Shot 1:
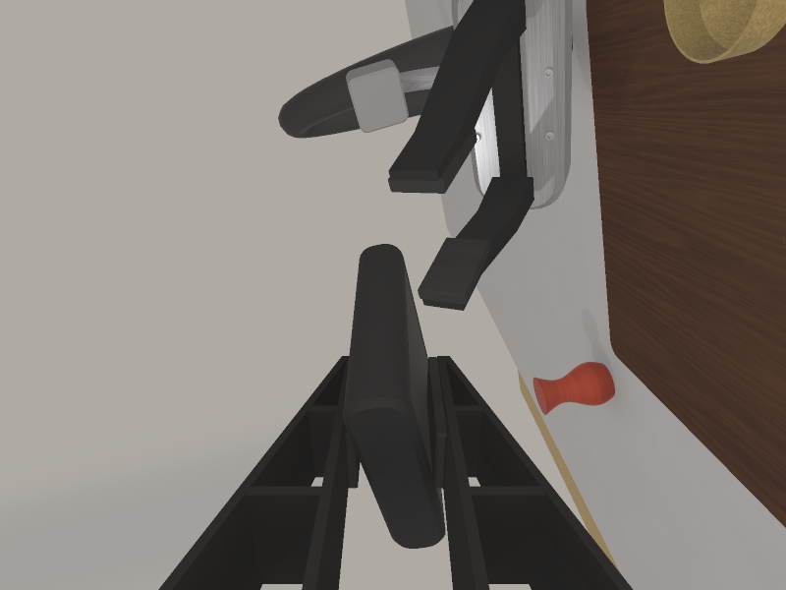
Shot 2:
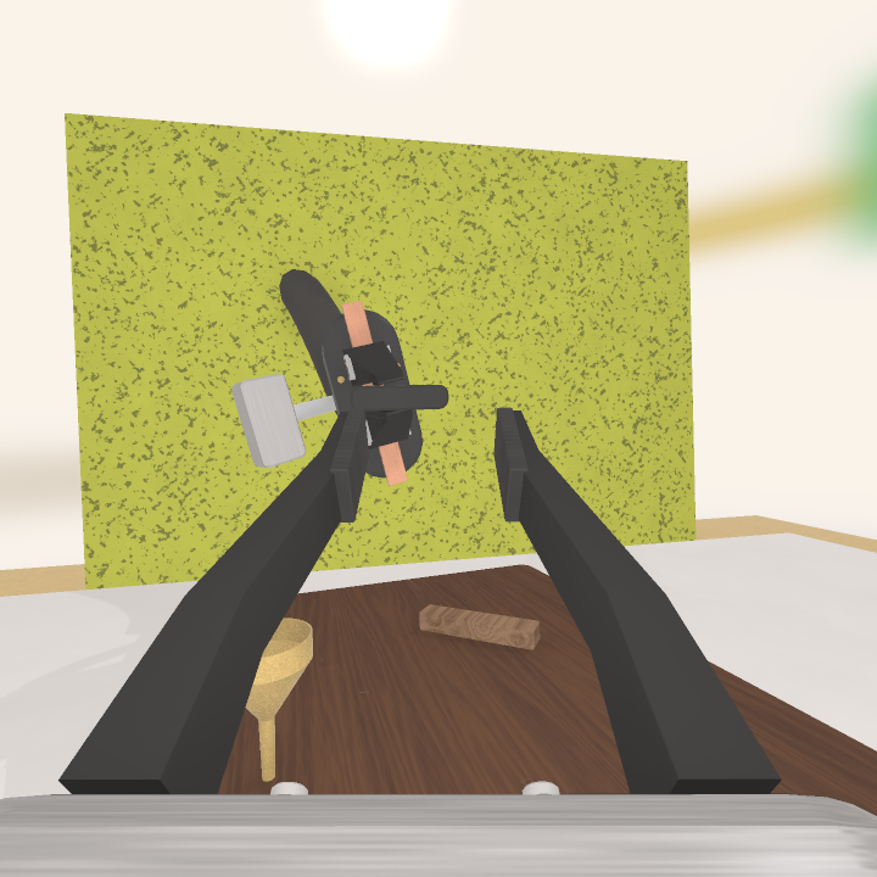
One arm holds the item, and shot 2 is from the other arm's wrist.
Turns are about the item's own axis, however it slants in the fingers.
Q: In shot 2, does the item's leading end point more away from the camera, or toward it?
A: toward
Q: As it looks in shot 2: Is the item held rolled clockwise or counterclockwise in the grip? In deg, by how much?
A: 12.5° clockwise
